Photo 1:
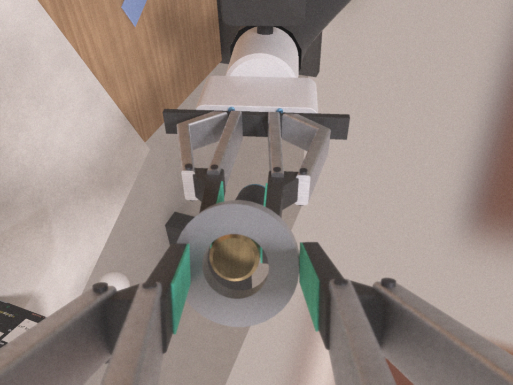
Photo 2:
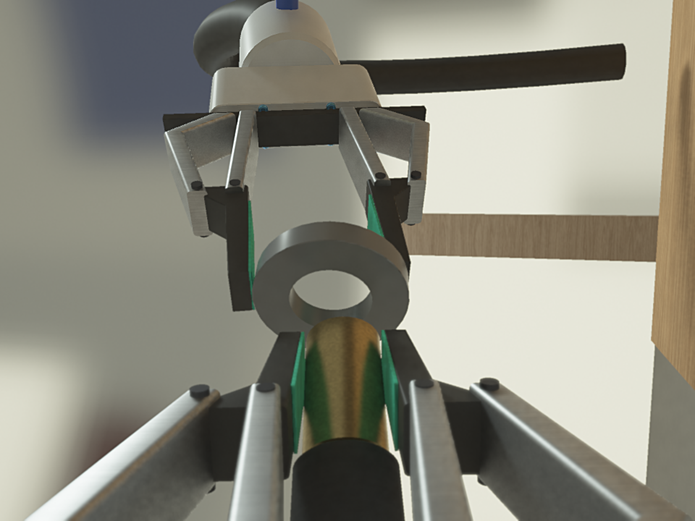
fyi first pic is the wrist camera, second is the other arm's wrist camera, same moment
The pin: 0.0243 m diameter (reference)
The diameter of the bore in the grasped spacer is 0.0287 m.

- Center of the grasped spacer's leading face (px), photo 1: (238, 259)
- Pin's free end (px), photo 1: (233, 258)
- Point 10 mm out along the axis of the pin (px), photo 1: (231, 265)
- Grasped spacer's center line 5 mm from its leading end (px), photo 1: (237, 263)
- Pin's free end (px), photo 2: (342, 337)
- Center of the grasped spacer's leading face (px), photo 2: (330, 301)
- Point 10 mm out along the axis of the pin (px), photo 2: (342, 316)
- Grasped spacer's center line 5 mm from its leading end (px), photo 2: (331, 291)
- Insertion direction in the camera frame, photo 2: [0.03, 0.64, -0.76]
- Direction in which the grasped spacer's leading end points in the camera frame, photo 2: [-0.03, 0.66, -0.75]
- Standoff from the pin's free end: 13 mm
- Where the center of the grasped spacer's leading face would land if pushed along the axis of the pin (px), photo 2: (330, 329)
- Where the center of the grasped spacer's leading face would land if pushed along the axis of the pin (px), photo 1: (242, 250)
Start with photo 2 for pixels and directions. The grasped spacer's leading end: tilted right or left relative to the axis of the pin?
Left
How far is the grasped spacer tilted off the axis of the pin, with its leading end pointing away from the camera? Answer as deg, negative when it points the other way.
1
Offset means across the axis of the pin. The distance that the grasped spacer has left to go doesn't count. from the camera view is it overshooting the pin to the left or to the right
to the left
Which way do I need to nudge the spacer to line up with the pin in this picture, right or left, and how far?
Right, 4 mm
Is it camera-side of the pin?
Yes.
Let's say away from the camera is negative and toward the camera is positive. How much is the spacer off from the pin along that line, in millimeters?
+4 mm
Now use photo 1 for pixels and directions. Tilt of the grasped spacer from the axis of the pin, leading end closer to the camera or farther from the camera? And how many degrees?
0 deg
